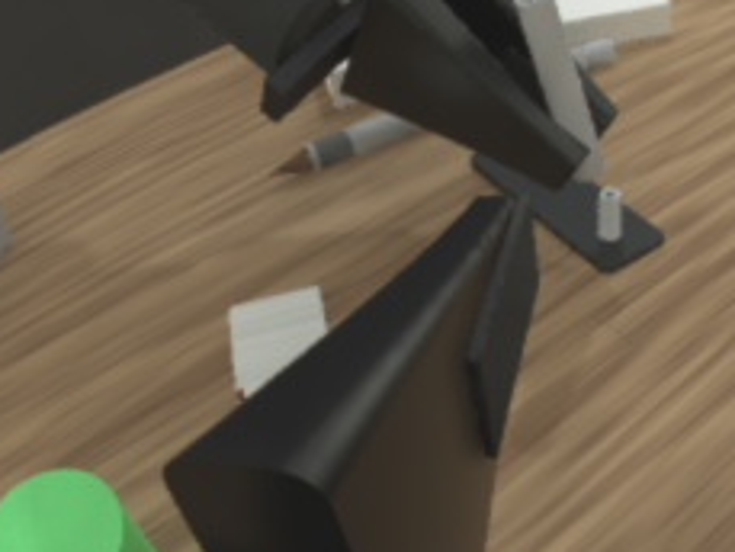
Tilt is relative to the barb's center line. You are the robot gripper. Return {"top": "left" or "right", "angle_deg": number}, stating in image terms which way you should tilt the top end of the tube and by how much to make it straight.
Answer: {"top": "right", "angle_deg": 14}
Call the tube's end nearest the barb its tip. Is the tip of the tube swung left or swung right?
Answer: It's swung right.
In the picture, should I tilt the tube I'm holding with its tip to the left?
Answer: Yes
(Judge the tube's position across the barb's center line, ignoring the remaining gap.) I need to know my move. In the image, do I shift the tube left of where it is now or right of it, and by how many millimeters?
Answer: Right of it, 5.3 mm
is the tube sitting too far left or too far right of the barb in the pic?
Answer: too far left
